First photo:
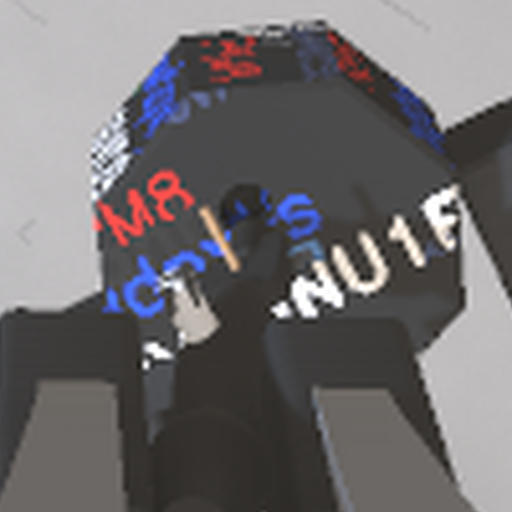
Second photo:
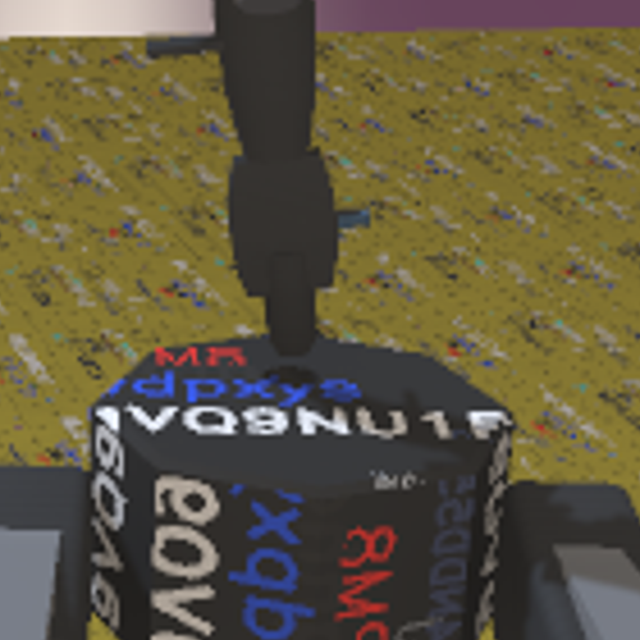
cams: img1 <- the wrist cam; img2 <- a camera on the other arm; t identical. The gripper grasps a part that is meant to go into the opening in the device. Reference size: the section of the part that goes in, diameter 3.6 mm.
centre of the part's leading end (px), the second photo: [294, 351]
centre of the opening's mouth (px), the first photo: [246, 209]

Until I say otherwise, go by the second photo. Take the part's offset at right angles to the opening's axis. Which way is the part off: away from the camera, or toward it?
toward

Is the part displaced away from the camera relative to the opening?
No
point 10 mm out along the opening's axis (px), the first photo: [254, 255]
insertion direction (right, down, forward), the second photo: [-0.04, 0.91, 0.40]
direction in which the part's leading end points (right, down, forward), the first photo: [0.11, -0.38, 0.92]
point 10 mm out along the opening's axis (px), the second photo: [299, 244]

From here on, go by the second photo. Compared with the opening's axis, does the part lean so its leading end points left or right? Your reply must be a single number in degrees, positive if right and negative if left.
8.0

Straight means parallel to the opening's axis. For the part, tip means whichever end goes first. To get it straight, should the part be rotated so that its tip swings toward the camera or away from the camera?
Away from the camera

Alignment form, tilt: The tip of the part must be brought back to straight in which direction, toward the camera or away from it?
The tip must be brought back 1.9° away from the camera.
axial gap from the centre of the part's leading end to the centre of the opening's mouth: 2.4 mm
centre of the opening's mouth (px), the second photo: [291, 376]
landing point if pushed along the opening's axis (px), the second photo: [292, 383]
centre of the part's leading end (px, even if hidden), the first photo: [255, 233]
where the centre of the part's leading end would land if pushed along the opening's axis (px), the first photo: [253, 222]
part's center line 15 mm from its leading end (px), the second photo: [275, 146]
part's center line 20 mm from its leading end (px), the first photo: [233, 339]
